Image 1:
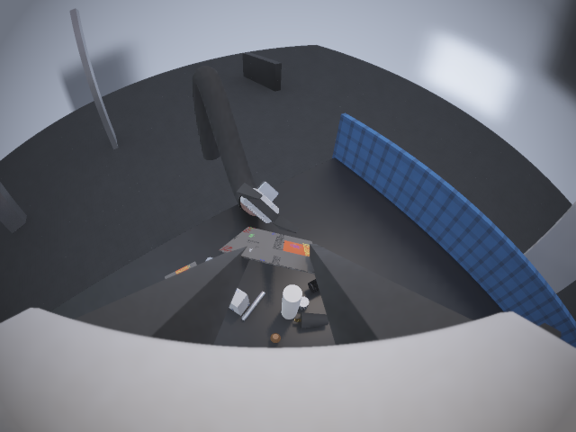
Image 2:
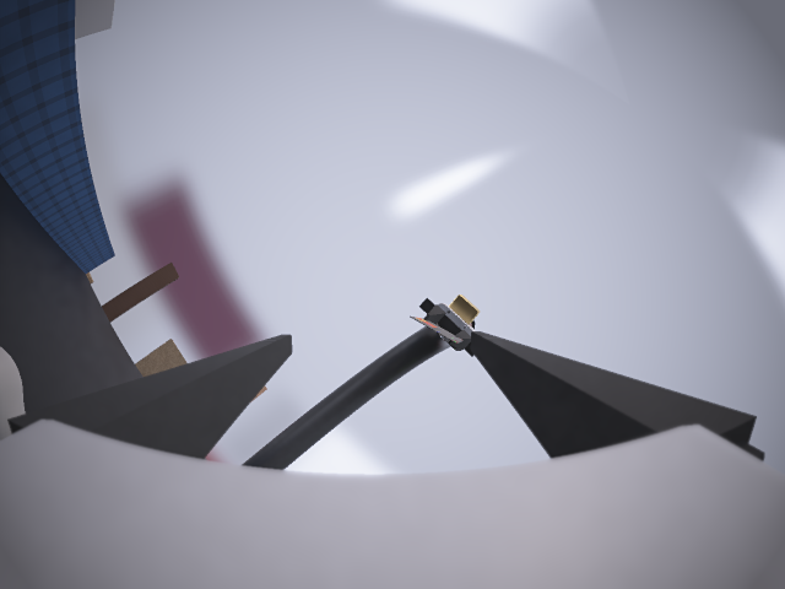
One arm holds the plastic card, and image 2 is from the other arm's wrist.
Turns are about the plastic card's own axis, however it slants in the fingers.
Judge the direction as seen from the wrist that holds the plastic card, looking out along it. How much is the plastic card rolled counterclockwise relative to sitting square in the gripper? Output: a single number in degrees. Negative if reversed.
-14

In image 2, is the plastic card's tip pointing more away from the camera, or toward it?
toward

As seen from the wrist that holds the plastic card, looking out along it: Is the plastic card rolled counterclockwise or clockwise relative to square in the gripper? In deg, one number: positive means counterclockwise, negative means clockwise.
-14
